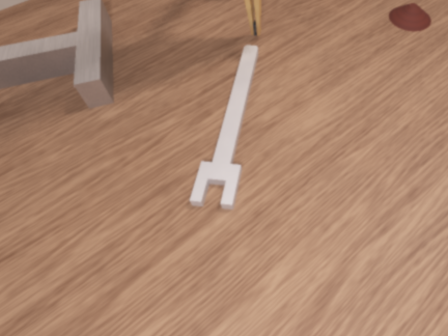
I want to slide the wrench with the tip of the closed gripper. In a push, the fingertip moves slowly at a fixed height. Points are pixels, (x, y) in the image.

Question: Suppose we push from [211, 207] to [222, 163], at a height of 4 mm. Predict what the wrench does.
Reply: It slides along with almost no turn.

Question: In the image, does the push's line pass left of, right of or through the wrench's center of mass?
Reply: Through it

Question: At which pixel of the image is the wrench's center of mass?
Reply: [233, 120]
